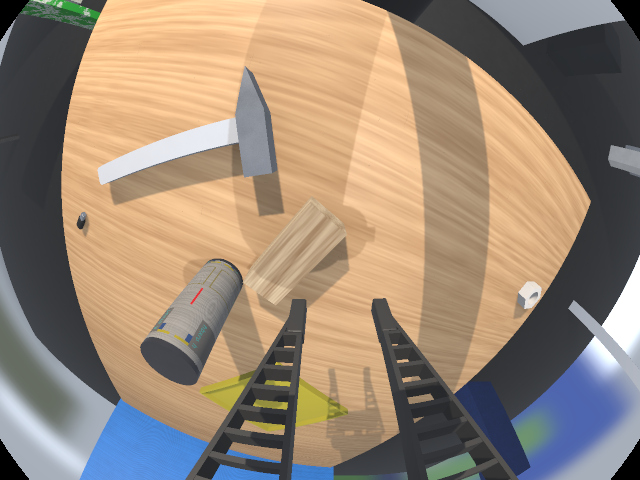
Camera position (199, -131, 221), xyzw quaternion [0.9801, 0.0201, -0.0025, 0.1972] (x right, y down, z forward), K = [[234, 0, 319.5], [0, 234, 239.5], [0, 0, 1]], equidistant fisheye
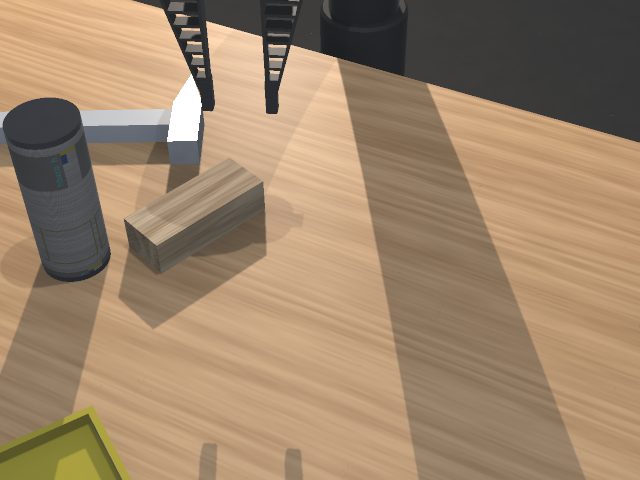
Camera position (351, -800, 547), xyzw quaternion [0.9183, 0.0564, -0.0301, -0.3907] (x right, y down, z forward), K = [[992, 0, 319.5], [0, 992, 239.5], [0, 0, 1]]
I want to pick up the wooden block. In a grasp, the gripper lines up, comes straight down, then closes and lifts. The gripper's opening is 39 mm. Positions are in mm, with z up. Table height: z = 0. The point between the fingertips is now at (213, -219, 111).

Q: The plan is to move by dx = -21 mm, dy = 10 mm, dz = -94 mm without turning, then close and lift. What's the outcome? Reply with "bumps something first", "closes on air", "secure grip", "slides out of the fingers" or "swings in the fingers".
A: bumps something first
